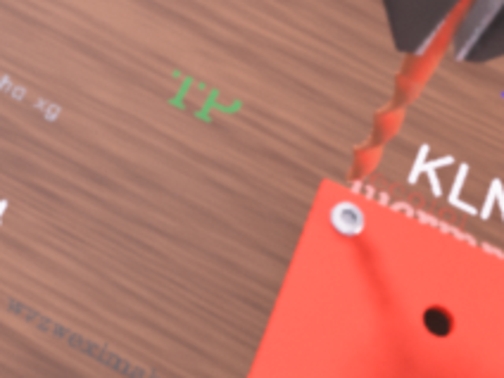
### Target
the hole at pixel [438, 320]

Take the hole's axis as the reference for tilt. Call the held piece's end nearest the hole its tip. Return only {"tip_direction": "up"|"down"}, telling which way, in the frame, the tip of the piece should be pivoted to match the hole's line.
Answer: {"tip_direction": "up"}

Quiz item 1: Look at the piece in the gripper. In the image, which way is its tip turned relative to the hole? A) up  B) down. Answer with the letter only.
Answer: B

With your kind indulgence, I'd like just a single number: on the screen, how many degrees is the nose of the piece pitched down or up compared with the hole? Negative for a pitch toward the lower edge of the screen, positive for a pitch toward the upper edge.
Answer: -3°

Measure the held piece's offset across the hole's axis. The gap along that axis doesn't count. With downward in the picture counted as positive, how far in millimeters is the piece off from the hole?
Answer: -21 mm

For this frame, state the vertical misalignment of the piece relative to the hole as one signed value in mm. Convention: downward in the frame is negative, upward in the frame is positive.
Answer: +21 mm

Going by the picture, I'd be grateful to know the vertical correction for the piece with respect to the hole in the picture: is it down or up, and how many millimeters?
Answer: Down, 21 mm

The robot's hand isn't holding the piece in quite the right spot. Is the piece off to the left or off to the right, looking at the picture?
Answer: It's off to the left.
